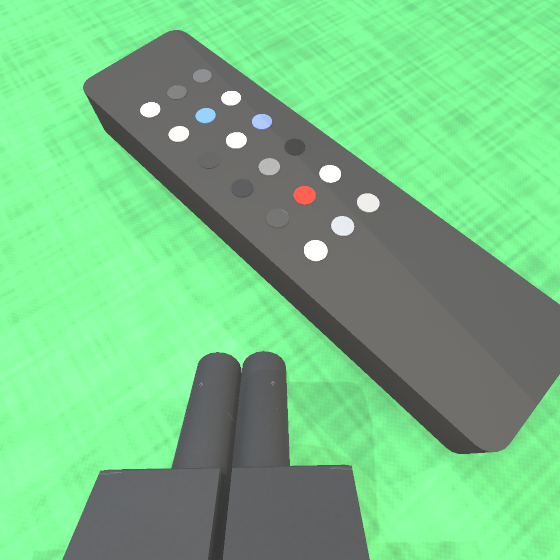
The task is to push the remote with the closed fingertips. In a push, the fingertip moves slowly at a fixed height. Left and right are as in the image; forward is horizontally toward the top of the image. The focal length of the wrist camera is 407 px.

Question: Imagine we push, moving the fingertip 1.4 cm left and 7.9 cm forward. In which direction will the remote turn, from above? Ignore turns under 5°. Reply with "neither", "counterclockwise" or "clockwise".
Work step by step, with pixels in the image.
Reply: The push goes from [242, 375] to [210, 146].
In the image, it goes mostly up.
The center of mass is at [294, 205]. Projected to the push's height, it's at [295, 195].
The push's line passes left of the center of mass.
Pushing up, left of the center of mass, turns it clockwise.
Answer: clockwise
